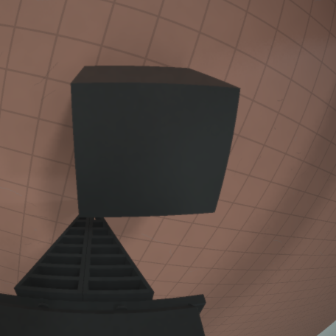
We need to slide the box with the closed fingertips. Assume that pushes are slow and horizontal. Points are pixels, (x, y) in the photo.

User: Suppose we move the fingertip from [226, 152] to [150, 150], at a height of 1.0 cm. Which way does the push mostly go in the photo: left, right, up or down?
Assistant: left

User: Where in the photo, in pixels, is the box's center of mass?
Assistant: [144, 129]

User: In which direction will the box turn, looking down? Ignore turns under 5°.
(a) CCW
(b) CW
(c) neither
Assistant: b
